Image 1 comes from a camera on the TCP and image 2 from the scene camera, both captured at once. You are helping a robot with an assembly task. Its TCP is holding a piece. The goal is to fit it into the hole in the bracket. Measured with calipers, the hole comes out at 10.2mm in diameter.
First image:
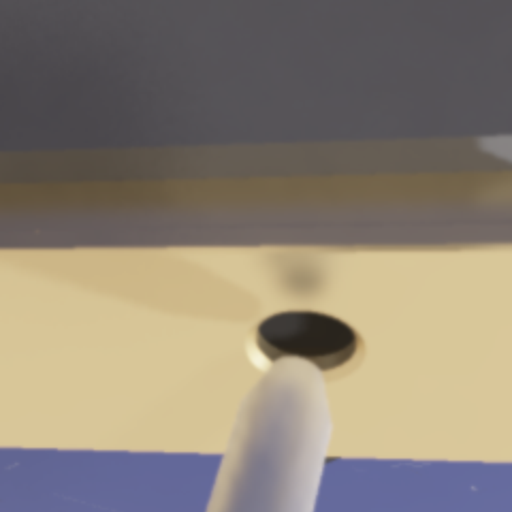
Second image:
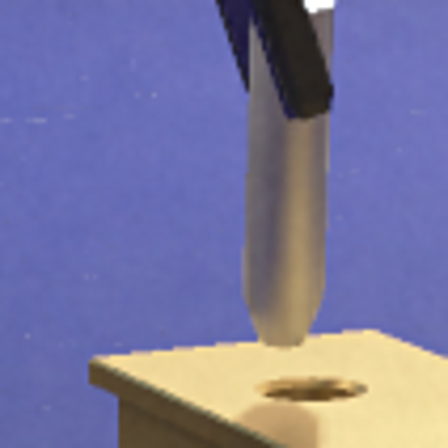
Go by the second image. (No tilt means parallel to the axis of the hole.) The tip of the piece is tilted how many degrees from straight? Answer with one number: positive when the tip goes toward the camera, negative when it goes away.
-8°

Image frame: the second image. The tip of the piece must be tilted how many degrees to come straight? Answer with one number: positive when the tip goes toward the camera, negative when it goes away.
+8°

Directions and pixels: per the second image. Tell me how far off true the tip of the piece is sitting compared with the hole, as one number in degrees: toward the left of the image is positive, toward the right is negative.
2°

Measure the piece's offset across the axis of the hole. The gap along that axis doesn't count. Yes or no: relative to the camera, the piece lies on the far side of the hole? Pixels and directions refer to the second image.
No

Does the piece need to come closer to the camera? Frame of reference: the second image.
No.

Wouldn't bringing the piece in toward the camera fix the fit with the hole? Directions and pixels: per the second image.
No

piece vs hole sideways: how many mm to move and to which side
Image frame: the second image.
3 mm, right

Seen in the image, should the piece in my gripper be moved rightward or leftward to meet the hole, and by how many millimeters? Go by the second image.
Rightward, 3 mm
